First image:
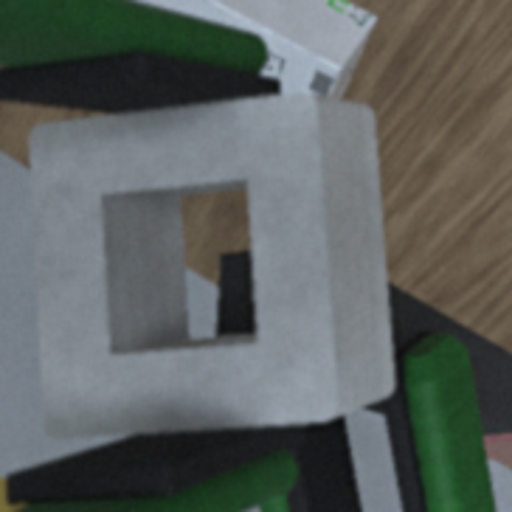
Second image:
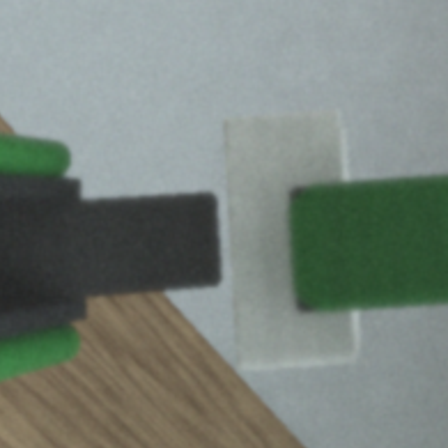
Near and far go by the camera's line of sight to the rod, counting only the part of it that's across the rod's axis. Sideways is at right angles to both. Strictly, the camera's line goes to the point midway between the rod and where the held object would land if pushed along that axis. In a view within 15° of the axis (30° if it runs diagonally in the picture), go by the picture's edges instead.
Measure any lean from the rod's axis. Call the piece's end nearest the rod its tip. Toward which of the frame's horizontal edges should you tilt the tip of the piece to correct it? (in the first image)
Toward the bottom edge

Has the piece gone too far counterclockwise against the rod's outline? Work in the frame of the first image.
No

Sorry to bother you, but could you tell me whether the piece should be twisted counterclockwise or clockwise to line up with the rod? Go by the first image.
Counterclockwise

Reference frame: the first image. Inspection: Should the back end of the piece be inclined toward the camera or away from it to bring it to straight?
The back end should be inclined 8.5° away from the camera.

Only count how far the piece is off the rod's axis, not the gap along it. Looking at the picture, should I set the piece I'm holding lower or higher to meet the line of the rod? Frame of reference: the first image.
lower
